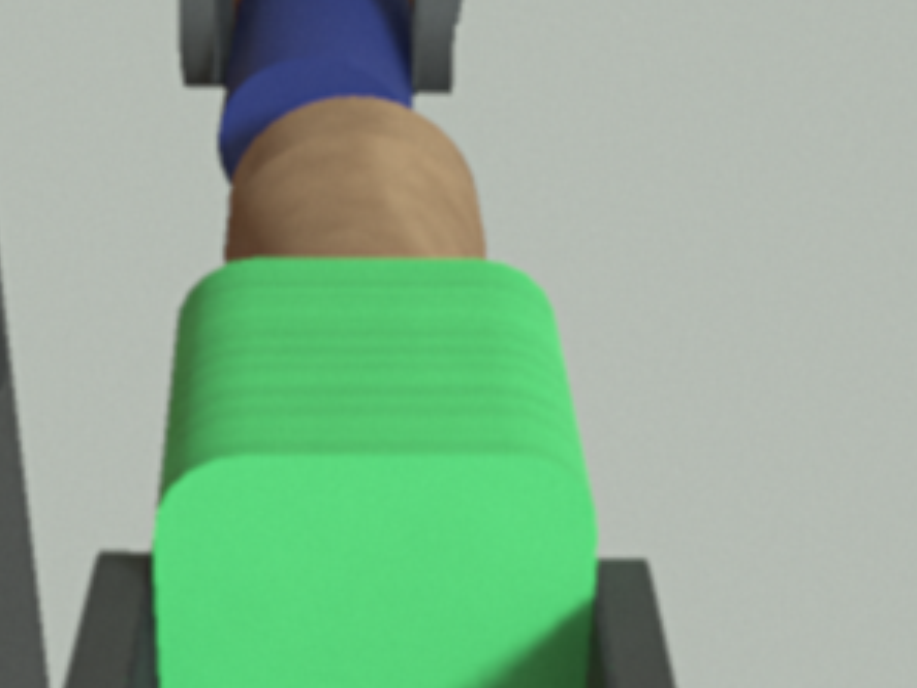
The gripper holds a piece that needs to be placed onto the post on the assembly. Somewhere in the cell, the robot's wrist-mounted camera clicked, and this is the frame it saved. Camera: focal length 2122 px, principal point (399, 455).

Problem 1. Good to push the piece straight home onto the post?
Not yet. Swing the piece's rear end 2 degrees left and 4 degrees to the far side, pivoting on its leading end. Move the piece 4.7 mm left and 1.9 mm to the near side. Then guide it straight on.
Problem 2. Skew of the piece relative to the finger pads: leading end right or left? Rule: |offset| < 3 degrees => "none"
none
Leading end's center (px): (353, 213)
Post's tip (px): (315, 147)
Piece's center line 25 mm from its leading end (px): (358, 324)
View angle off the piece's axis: 26 degrees
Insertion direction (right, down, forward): [0.01, -0.59, 0.80]
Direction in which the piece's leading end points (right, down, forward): [-0.04, -0.53, 0.85]
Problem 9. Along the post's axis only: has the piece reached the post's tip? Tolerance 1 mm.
No
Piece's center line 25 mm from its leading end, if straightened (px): (346, 340)
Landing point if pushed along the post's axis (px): (355, 166)
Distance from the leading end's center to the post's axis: 5.1 mm
